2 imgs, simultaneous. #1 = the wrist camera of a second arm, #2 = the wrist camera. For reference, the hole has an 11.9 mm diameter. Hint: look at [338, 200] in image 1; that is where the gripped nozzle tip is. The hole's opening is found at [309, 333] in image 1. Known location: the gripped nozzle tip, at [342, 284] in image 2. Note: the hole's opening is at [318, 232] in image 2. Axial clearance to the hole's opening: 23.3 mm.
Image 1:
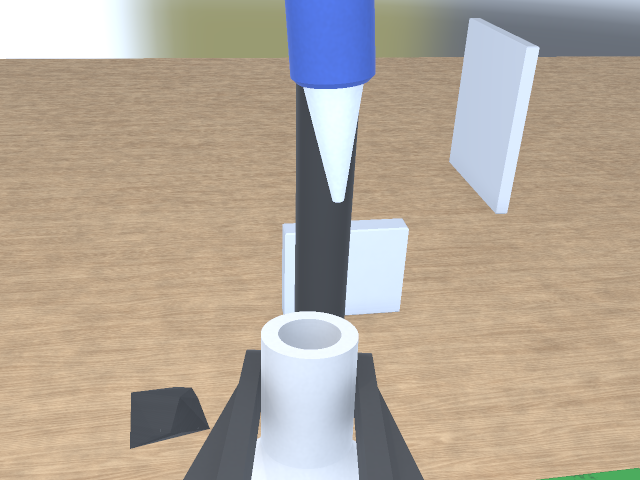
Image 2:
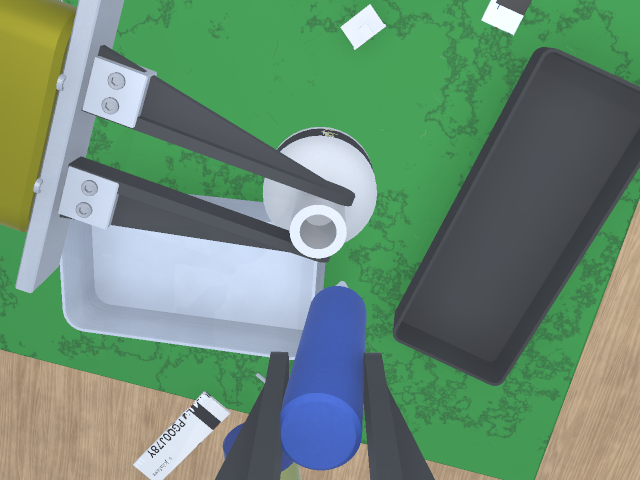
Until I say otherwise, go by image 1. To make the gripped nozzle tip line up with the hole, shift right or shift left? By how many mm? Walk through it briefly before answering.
Tip at [338, 200], hole at [309, 333]
Gap along the axis ≈ 23.3 mm
Pushed straight in, it lands at [333, 311]
Its miss has a component of 22.7 px right
Scale that way ≈ 5.15 px/mm
Offset = 22.7 / 5.15 = 4.4 mm
=> 4.4 mm left

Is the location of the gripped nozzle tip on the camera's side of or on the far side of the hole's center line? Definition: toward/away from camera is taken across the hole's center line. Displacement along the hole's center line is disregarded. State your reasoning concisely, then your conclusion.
Image 1: tip at [338, 200], hole at [309, 333]
Image 2: tip at [342, 284], hole at [318, 232]
Let g be the gap along the axis, d the offset away from image 1's camera, and s the offset to the right in image 1
s ≈ 4.4 mm
In image 1 it looks 25.0 mm out along the axis: 0.88 g + 0.48 d - 0.01 s = 25.0
In image 2 it looks 7.7 mm across the axis (right is positive): 0.94 d - 0.33 s = 7.7
Solving: g = 23.1 mm, d = 9.7 mm
=> Far side

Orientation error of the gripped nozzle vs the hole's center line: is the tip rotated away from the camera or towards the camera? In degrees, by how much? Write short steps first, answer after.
If it were straight, the gripped nozzle would be seen about 73° from end-on
It's seen about 67° from end-on
Its back end leans 73 - 67 = 6° towards the camera, so its tip points away from the camera
=> 6 degrees away

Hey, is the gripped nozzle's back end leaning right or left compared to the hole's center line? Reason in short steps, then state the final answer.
Tip at [338, 200]
30 mm back along its center line: [331, 35]
If it were straight, that would be at [345, 33]
The difference has a component of 14.5 px left
At about 5.88 px/mm, that's 14.5 / 5.88 = 2.5 mm
Its back end leans asin(2.5 / 30) = 5° that way, so its tip points right
=> Left
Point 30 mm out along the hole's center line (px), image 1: [314, 177]
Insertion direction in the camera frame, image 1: [-0.03, 0.94, 0.35]
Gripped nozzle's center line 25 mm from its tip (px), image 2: [337, 315]
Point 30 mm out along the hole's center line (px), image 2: [316, 269]
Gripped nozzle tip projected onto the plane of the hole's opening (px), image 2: [340, 254]
